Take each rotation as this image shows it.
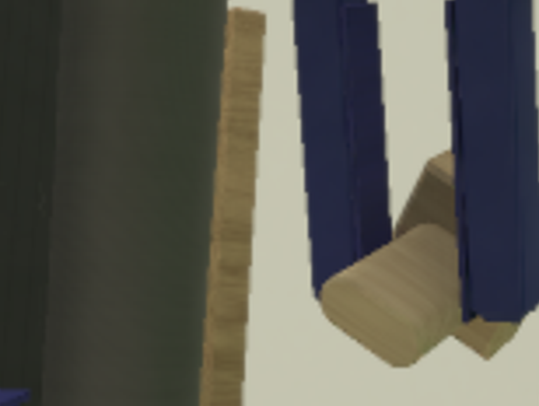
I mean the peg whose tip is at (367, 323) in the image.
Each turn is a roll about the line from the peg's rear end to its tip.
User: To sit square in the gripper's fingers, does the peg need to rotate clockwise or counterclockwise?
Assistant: counterclockwise
